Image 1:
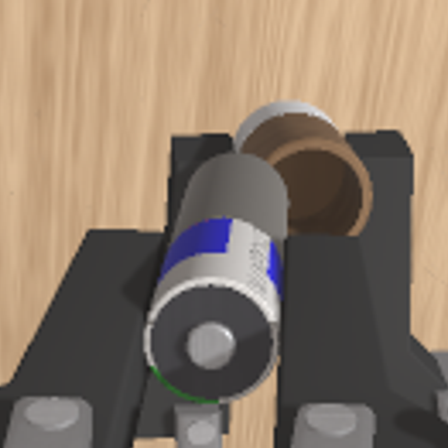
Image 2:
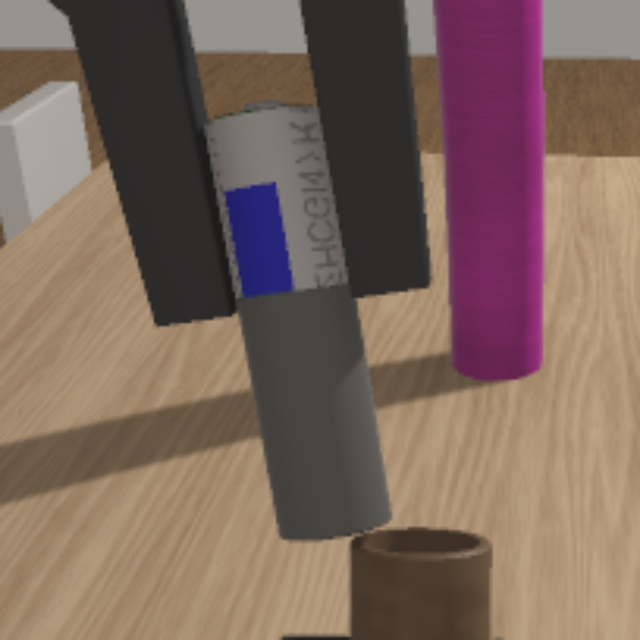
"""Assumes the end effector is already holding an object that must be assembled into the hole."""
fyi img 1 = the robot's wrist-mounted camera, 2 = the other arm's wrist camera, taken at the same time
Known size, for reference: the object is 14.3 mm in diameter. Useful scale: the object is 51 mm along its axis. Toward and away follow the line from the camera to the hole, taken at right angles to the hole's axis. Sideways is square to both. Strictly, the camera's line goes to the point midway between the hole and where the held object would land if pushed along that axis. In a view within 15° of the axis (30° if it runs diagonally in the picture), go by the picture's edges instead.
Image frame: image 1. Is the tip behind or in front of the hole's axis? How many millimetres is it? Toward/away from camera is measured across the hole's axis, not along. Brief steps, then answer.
Image 1: tip at (236, 201), hole at (310, 200)
Image 2: tip at (336, 528), hole at (420, 541)
Let g be the gap along the axis, d the offset away from image 1's camera, and s the offset to the right in image 1
s ≈ -9.5 mm
In image 1 it looks -4.8 mm out along the axis: 0.34 g + 0.94 d + 0.07 s = -4.8
In image 2 it looks 1.4 mm out along the axis: 0.98 g - 0.19 d + 0.07 s = 1.4
Solving: g = 1.2 mm, d = -4.8 mm
Final answer: In front, 4.8 mm
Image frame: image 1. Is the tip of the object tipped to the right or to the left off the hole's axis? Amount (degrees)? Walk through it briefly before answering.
Tip at (236, 201)
50 mm back along its center line: (211, 343)
If it were straight, that would be at (289, 341)
The difference has a component of 71.3 px to the left
At about 9.6 px/mm, that's 71.3 / 9.6 = 7.4 mm
Its tail end leans asin(7.4 / 50) = 9° that way, so its tip points to the right
Final answer: Right, 9 degrees
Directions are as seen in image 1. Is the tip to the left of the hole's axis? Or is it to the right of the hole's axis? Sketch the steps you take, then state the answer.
Tip at (236, 201), hole at (310, 200)
Gap along the axis ≈ 1.2 mm
Pushed straight in, it lands at (235, 198)
Its miss has a component of 67.4 px to the left
Scale that way ≈ 7.13 px/mm
Offset = 67.4 / 7.13 = 9.5 mm
Final answer: Left
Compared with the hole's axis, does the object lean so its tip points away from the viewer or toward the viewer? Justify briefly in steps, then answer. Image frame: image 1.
Tip at (236, 201)
50 mm back along its center line: (211, 343)
If it were straight, that would be at (289, 341)
The difference has a component of 29.4 px toward the viewer
At about 8.78 px/mm, that's 29.4 / 8.78 = 3.3 mm
Its tail end leans asin(3.3 / 50) = 4° that way, so its tip points away from the viewer
Final answer: Away
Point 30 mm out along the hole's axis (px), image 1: (350, 273)
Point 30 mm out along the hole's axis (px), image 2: (423, 297)
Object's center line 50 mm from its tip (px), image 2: (265, 115)
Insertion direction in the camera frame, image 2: [-0.02, 0.98, 0.21]
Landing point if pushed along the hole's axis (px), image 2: (336, 538)
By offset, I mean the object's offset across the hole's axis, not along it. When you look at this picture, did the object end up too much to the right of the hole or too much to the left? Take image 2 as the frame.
left
